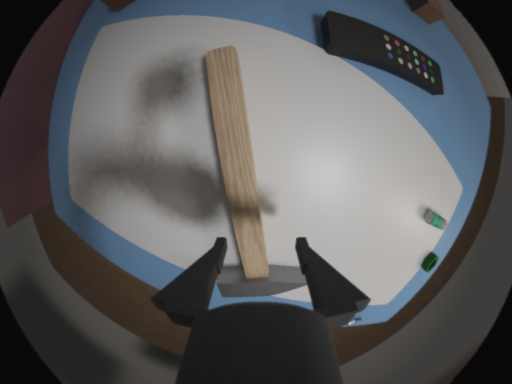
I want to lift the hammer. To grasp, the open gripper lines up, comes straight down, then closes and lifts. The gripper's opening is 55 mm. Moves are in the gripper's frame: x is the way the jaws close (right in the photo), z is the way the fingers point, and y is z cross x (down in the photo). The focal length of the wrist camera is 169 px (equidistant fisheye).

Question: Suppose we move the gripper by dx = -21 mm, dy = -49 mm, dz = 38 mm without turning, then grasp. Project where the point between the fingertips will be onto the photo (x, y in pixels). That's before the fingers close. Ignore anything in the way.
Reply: [237, 172]

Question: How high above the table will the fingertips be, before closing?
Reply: 7 mm

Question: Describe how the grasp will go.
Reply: It swings in the fingers, since they grip too far from its center of mass.
